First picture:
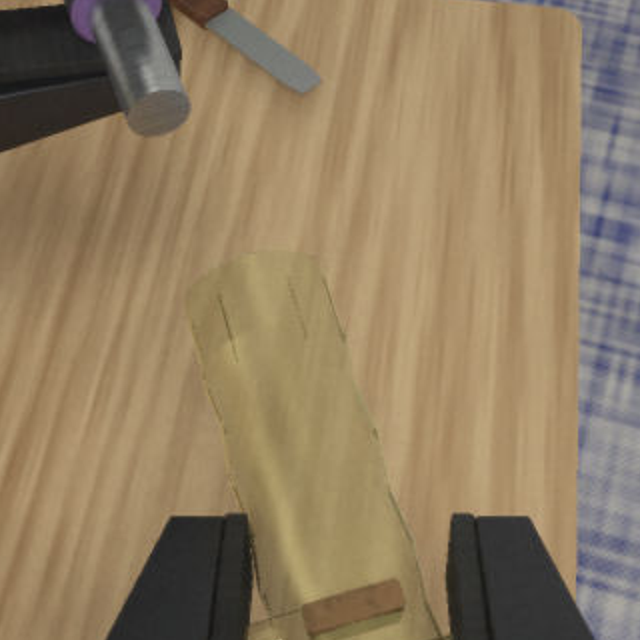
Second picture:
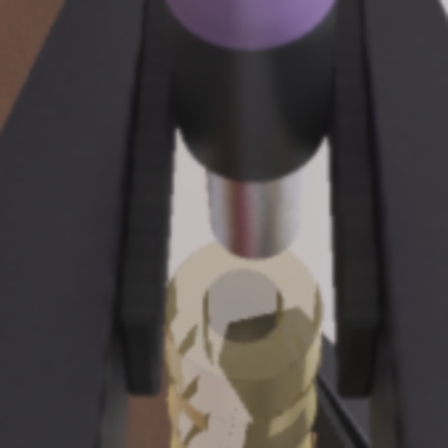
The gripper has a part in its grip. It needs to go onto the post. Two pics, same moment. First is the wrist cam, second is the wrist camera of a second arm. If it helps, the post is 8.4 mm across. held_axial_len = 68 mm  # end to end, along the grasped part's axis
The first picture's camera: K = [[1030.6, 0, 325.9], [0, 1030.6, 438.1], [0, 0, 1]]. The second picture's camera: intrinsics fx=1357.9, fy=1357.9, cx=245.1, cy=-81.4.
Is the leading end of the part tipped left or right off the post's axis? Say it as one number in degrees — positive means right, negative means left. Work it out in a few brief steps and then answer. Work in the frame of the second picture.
Leading end at (243, 305)
30 mm back along its center line: (241, 423)
If it were straight, that would be at (247, 402)
The difference has a component of 6.1 px left
At about 7.98 px/mm, that's 6.1 / 7.98 = 0.8 mm
Its back end leans asin(0.8 / 30) = 2° that way, so its leading end points right
Answer: 2

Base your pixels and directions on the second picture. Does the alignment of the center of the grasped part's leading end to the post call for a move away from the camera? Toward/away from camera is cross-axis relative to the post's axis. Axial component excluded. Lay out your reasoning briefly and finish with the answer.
The second picture: leading end at (243, 305), post at (255, 217)
The first picture: leading end at (253, 289), post at (159, 114)
Let g be the gap along the axis, d the offset away from the second picture's camera, and s the offset to the right in the second picture
s ≈ -1.5 mm
In the second picture it looks 9.3 mm out along the axis: 0.45 g - 0.89 d - 0.01 s = 9.3
In the first picture it looks 22.5 mm out along the axis: 0.78 g + 0.17 d - 0.61 s = 22.5
Solving: g = 27.0 mm, d = 3.2 mm
Answer: No

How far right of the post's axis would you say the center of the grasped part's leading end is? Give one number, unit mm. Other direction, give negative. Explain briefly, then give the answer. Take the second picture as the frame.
Leading end at (243, 305), post at (255, 217)
Gap along the axis ≈ 27.1 mm
Pushed straight on, it lands at (238, 187)
Its miss has a component of 16.2 px left
Scale that way ≈ 10.8 px/mm
Offset = 16.2 / 10.8 = 1.5 mm
Answer: -1.5

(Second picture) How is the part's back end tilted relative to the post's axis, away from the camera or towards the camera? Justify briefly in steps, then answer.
Leading end at (243, 305)
30 mm back along its center line: (241, 423)
If it were straight, that would be at (247, 402)
The difference has a component of 21.4 px towards the camera
At about 8.03 px/mm, that's 21.4 / 8.03 = 2.7 mm
Its back end leans asin(2.7 / 30) = 5° that way, so its leading end points away from the camera
Answer: Towards
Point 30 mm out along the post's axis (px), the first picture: (238, 308)
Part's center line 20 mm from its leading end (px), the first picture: (298, 438)
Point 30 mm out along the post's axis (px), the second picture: (258, 343)
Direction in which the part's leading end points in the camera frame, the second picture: [0.01, -0.70, -0.72]
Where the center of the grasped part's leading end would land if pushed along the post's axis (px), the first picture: (182, 117)

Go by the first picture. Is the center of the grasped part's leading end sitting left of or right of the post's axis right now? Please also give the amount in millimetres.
2.6 mm right
